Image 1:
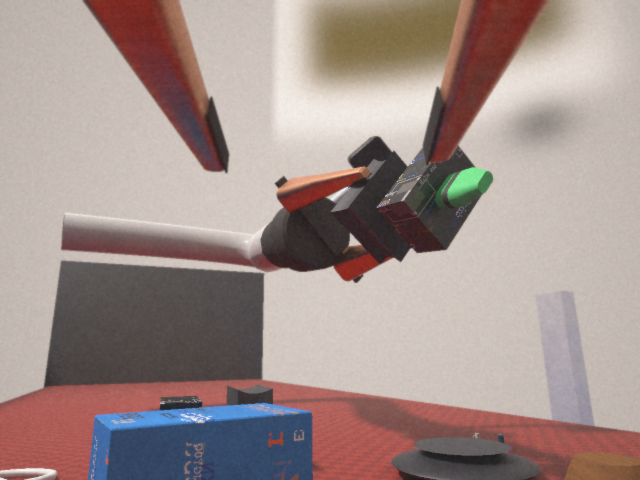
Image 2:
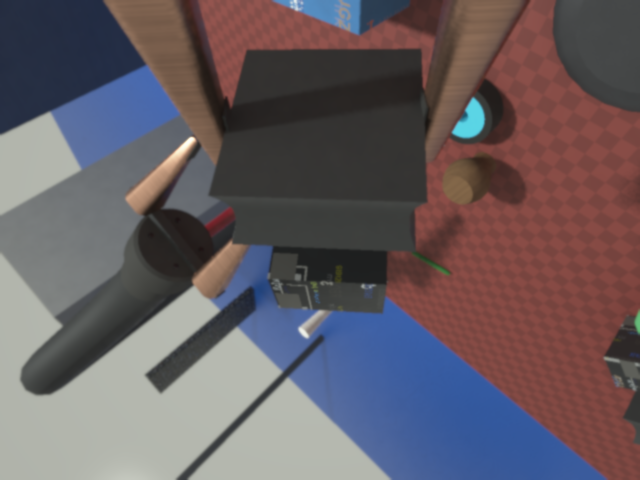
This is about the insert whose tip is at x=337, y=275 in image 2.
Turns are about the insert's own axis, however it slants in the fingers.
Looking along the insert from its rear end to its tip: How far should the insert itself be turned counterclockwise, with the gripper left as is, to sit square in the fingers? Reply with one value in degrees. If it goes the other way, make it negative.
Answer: 7
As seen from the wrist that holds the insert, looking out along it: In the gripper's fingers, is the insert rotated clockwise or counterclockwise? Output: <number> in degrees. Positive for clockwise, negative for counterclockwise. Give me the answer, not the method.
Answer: 7
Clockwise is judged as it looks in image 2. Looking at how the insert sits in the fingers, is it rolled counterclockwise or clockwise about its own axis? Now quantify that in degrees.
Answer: clockwise, 7°
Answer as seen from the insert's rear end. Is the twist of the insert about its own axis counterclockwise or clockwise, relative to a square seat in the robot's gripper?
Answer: clockwise
